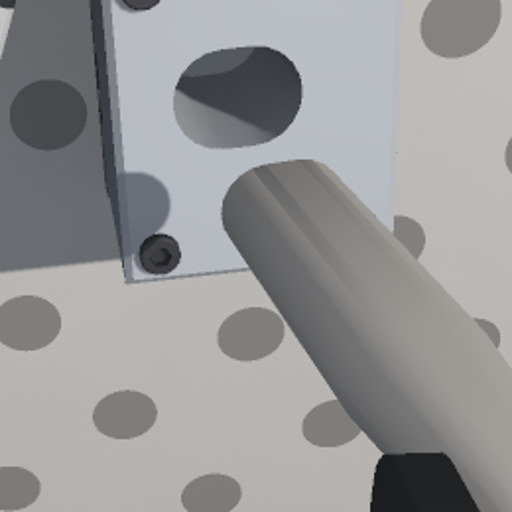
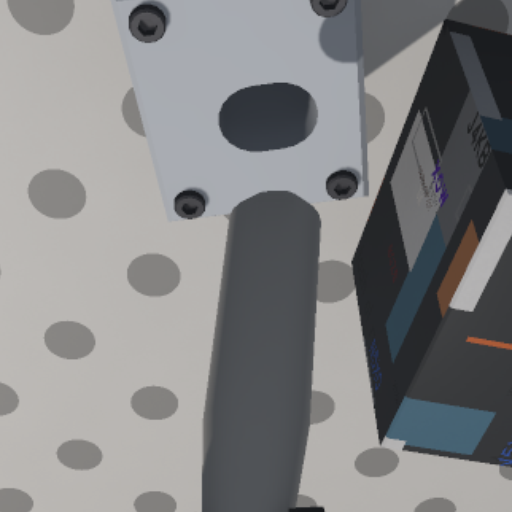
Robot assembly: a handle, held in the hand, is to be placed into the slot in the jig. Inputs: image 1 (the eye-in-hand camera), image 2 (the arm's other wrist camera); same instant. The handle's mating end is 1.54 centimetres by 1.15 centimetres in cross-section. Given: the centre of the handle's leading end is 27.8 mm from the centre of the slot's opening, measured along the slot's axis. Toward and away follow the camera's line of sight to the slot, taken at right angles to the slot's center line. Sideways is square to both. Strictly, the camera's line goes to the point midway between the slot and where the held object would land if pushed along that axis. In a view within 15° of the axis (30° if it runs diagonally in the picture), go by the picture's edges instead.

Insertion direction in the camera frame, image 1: [-0.04, -0.52, 0.85]
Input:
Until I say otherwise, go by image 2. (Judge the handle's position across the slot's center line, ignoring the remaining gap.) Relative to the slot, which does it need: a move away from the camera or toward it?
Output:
away
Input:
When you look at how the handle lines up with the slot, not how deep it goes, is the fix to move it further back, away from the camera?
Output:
Yes
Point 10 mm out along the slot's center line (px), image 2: (271, 153)
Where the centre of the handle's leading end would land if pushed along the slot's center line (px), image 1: (236, 119)
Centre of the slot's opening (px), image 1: (237, 98)
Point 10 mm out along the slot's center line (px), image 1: (249, 122)
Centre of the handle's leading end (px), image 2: (276, 206)
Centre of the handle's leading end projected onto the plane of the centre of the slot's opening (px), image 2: (267, 104)
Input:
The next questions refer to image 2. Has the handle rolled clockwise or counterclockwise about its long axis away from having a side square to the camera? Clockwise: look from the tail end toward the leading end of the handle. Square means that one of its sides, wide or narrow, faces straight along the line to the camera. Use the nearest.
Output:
Counterclockwise
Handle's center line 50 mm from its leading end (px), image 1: (435, 397)
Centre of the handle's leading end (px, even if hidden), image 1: (271, 193)
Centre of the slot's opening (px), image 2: (268, 118)
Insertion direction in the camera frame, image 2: [-0.05, -0.82, 0.57]
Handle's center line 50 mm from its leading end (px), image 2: (253, 450)
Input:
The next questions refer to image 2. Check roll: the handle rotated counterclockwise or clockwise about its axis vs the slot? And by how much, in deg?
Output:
Clockwise, 1°
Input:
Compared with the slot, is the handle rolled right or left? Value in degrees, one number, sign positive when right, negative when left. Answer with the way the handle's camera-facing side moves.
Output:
+1
